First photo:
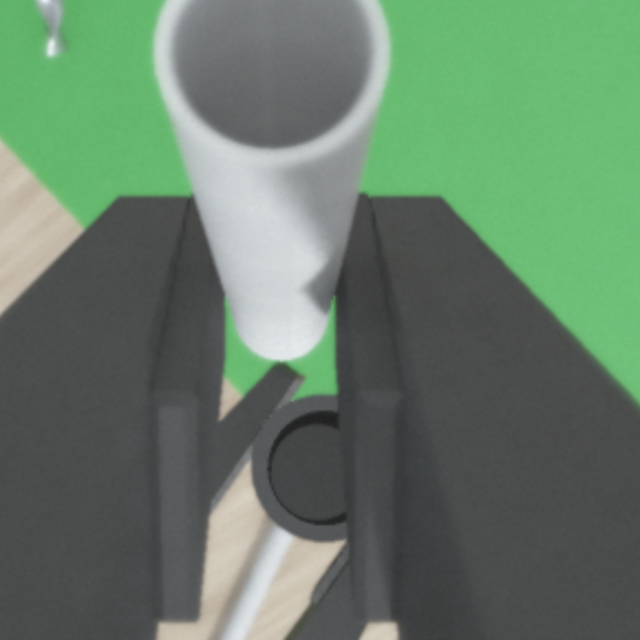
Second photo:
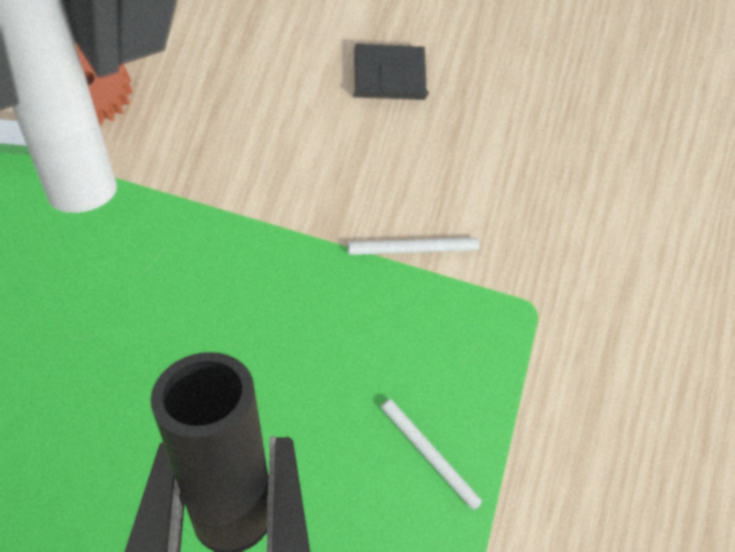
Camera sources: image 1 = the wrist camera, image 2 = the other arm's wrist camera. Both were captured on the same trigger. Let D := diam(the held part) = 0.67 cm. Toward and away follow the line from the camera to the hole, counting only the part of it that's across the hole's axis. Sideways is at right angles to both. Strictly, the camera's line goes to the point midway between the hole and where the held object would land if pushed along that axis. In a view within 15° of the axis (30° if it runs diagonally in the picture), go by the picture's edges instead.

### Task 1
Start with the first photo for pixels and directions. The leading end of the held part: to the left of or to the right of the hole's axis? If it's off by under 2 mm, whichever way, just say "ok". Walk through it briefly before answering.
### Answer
Tip at (280, 312), hole at (324, 467)
Gap along the axis ≈ 26.4 mm
Pushed straight in, it lands at (281, 345)
Its miss has a component of 42.3 px to the left
Scale that way ≈ 11.73 px/mm
Offset = 42.3 / 11.73 = 3.6 mm
So: Left
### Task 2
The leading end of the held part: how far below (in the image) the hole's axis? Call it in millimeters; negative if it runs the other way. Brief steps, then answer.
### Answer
Tip at (280, 312), hole at (324, 467)
Gap along the axis ≈ 26.4 mm
Pushed straight in, it lands at (281, 345)
Its miss has a component of 122.1 px toward the top of the picture
Scale that way ≈ 11.8 px/mm
Offset = 122.1 / 11.8 = 10.3 mm
So: -10.3
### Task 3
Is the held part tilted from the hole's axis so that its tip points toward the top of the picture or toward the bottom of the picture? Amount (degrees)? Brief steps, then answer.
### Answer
Tip at (280, 312)
50 mm back along its center line: (276, 180)
If it were straight, that would be at (276, 180)
The difference has a component of 0.0 px toward the bottom of the picture
At about 24.29 px/mm, that's 0.0 / 24.29 = 0.0 mm
Its back end leans asin(0.0 / 50) = 0° that way
So: 0°
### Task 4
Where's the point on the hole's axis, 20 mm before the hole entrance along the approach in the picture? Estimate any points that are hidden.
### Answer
(330, 463)
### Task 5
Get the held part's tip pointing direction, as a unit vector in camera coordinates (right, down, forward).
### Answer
[0.00, 0.17, 0.98]
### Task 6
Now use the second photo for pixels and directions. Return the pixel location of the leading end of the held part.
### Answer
(82, 190)
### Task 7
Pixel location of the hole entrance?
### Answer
(202, 392)
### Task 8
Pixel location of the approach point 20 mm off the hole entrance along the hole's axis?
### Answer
(174, 278)
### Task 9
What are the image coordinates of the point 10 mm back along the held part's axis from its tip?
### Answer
(52, 104)
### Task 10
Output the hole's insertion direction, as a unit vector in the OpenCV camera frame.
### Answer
[-0.02, 0.70, 0.71]
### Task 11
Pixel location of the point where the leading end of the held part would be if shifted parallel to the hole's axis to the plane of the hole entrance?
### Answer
(137, 353)
